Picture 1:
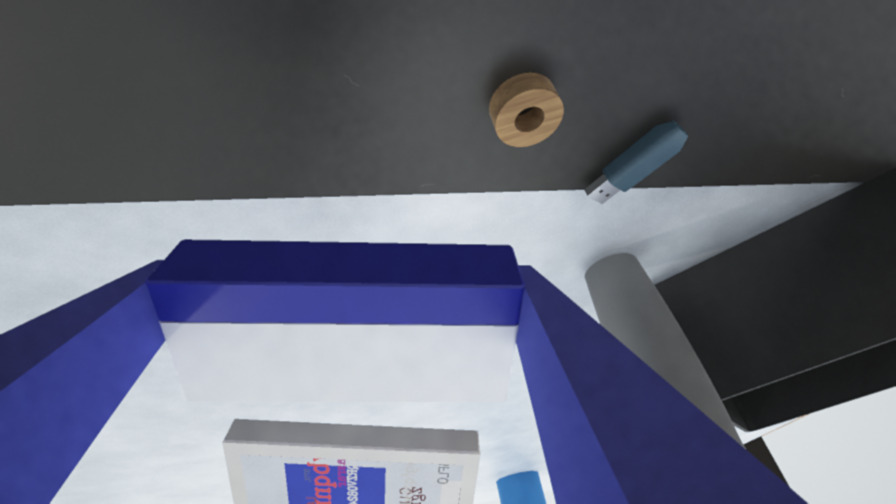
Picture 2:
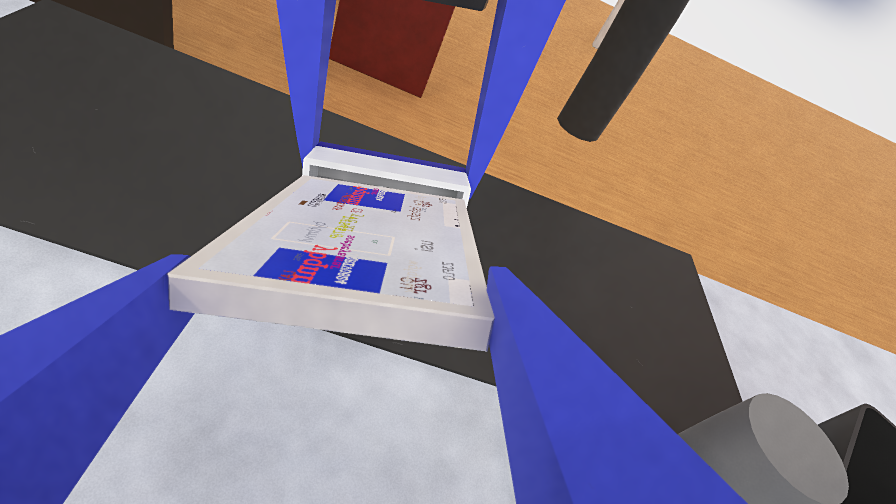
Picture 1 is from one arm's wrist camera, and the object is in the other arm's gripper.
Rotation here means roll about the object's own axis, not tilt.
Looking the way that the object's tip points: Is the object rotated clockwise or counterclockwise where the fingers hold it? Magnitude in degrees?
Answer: clockwise, 6°

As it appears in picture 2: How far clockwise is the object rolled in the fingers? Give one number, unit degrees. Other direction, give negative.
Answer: 6

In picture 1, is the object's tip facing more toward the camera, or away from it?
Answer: toward
